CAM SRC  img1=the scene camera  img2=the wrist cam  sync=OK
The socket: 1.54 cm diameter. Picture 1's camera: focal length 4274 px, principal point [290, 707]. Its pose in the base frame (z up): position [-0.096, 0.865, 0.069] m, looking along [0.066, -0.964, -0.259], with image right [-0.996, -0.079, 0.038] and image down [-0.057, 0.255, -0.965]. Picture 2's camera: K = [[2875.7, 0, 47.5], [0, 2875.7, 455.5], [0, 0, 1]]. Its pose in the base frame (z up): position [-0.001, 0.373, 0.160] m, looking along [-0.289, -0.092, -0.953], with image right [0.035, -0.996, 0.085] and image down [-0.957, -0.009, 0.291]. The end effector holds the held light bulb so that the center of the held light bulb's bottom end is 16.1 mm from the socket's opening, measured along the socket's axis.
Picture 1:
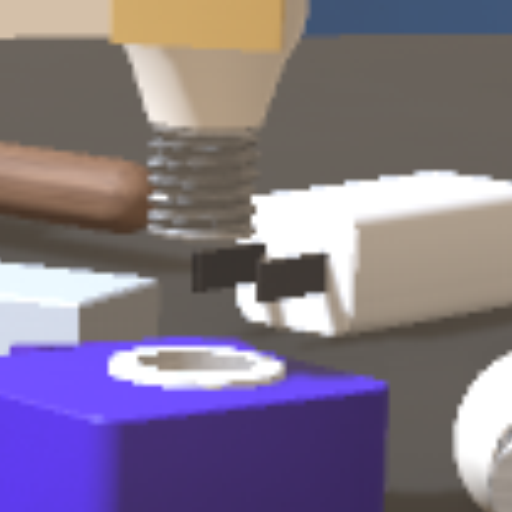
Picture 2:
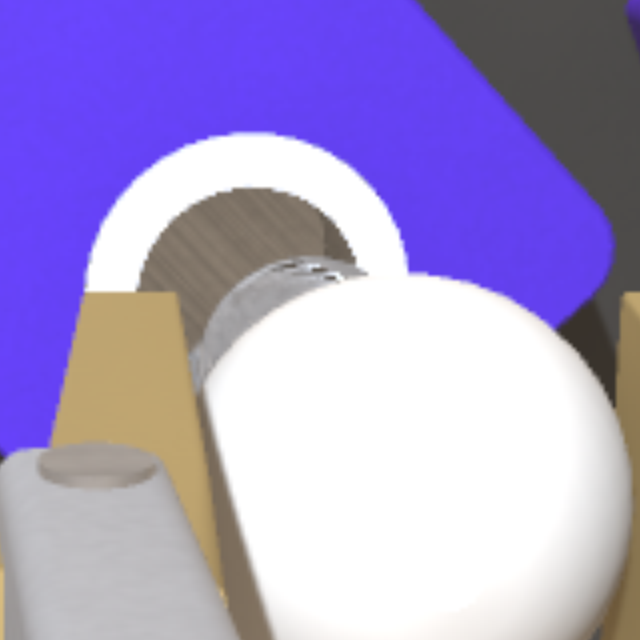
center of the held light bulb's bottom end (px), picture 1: [201, 233]
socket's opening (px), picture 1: [196, 362]
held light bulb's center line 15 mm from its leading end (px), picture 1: [205, 113]
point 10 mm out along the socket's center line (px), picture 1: [199, 283]
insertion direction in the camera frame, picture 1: [-0.04, 0.97, 0.26]
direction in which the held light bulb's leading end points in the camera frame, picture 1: [-0.04, 0.97, 0.26]
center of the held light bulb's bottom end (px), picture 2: [304, 360]
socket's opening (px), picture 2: [249, 298]
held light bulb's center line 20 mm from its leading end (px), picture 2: [365, 452]
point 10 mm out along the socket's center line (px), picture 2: [272, 335]
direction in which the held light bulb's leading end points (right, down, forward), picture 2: [-0.09, -0.29, 0.95]
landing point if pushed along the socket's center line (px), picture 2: [263, 298]
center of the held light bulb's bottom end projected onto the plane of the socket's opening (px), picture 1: [197, 360]
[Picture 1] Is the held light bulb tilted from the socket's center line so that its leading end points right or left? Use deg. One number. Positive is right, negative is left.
0
